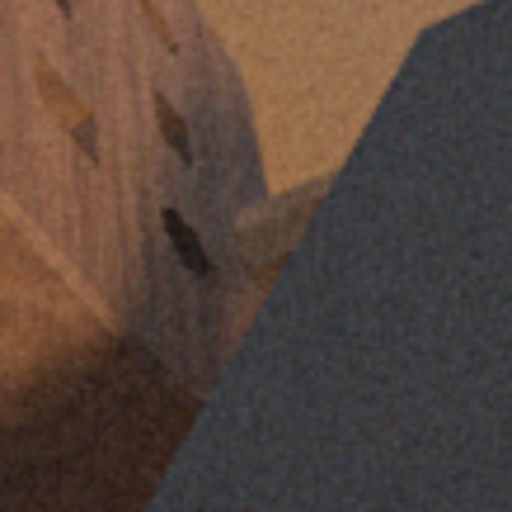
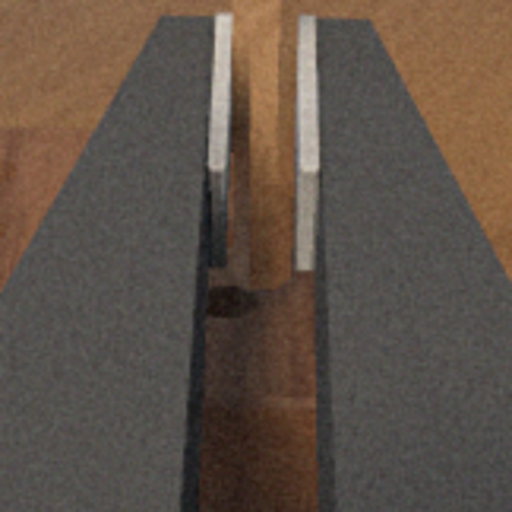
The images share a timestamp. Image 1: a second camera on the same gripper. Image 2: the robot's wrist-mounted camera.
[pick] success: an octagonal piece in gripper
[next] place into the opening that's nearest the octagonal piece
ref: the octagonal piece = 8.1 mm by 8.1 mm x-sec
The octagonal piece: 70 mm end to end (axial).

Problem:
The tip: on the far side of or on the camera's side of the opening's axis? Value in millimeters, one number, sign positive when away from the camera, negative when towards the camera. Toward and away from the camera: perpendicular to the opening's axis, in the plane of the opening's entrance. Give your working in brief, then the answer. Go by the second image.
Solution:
The second image: tip at (261, 271), opening at (226, 301)
The first image: tip at (260, 253), opening at (190, 249)
Let g be the gap along the axis, d the offset away from the second image's camera, and s the offset to the right in the second image
s ≈ 4.9 mm
In the second image it looks 4.4 mm out along the axis: 0.85 g + 0.52 d - 0.01 s = 4.4
In the first image it looks 3.6 mm across the axis (down is positive): -0.51 d + 0.86 s = 3.6
Solving: g = 4.5 mm, d = 1.2 mm
Answer: 1.2
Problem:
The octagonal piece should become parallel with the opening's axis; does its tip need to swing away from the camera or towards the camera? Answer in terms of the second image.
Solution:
towards
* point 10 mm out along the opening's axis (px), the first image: (282, 192)
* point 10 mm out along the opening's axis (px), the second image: (226, 240)
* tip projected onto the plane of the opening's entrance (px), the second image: (261, 298)
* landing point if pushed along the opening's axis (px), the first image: (220, 278)
